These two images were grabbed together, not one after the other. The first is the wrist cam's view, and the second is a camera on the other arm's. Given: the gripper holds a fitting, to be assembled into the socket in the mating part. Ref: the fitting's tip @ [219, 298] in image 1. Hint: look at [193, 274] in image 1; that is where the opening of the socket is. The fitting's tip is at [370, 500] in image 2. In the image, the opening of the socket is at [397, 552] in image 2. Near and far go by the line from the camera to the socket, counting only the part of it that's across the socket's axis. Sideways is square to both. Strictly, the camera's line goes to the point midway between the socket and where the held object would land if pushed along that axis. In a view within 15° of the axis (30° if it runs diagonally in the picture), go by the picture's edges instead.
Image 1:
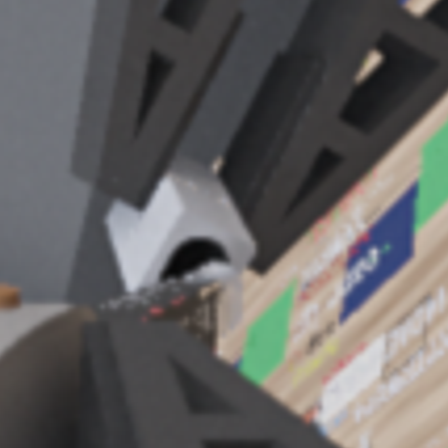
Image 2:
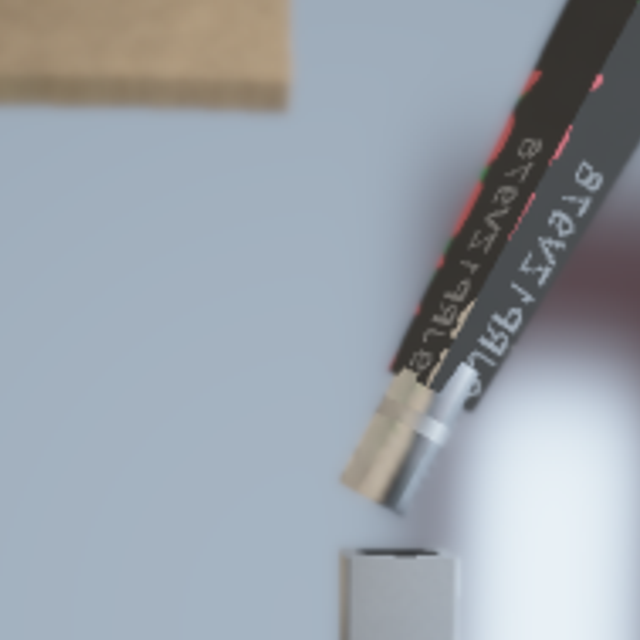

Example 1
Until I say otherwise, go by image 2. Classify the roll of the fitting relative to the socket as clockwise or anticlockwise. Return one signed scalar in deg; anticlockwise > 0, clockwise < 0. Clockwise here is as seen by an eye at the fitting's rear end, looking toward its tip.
31
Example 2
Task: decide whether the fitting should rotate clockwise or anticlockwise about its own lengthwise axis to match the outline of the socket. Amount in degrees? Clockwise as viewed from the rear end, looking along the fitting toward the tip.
Clockwise, 31 degrees
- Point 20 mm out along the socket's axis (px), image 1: [227, 358]
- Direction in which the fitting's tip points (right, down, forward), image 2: [-0.48, 0.88, 0.09]
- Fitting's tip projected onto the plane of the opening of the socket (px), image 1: [212, 282]
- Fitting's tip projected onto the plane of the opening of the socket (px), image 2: [369, 551]
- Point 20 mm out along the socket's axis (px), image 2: [399, 301]
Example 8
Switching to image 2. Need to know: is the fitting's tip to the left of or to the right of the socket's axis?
Left
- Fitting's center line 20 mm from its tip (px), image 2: [489, 282]
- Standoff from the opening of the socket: 4.1 mm
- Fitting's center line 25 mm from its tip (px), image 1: [144, 345]
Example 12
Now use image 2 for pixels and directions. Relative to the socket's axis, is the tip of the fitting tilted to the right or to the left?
Left
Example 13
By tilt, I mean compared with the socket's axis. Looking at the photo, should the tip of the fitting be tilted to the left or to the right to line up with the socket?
To the right.
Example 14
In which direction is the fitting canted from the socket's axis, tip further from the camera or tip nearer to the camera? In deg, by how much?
Nearer, 3 degrees
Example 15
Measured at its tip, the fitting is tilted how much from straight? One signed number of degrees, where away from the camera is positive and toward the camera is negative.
-3°
